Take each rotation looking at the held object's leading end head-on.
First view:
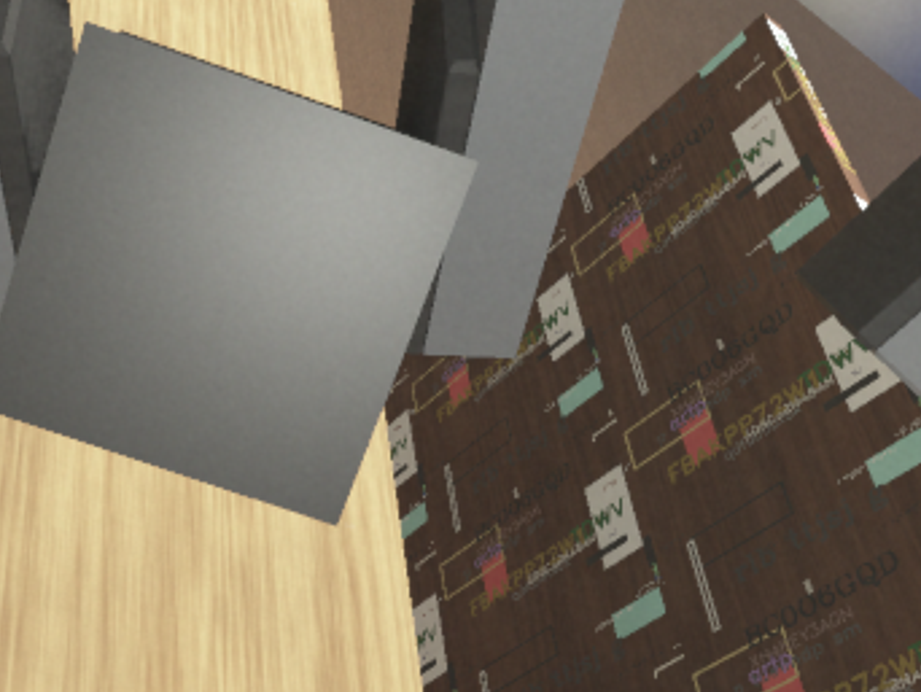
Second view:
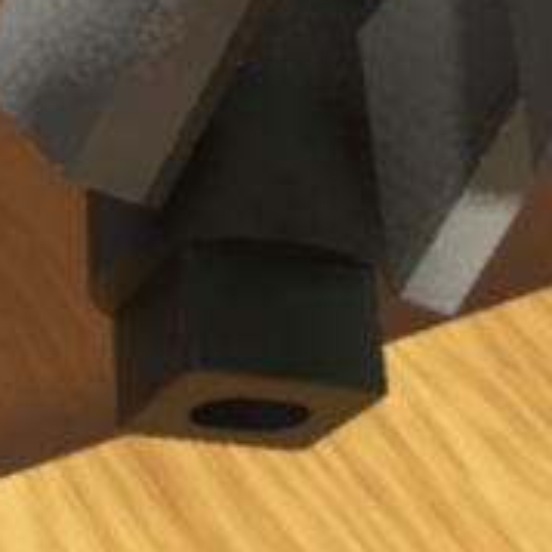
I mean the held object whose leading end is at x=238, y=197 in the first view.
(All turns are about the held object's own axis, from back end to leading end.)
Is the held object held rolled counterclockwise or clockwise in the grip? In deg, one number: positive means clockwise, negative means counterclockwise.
-17
